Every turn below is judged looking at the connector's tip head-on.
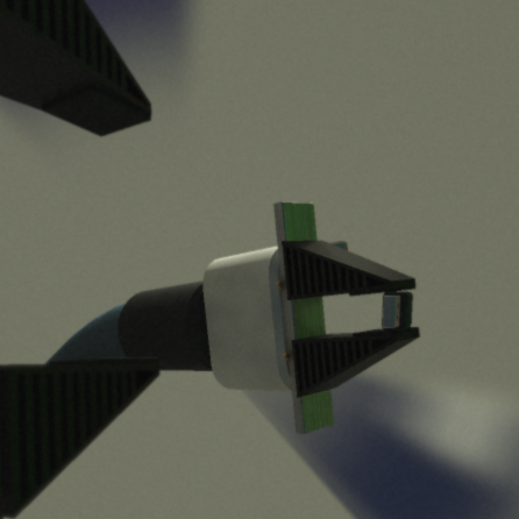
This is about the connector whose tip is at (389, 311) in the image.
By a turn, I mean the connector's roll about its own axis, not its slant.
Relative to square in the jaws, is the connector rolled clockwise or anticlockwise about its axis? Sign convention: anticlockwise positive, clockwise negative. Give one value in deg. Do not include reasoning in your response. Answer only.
-7.0
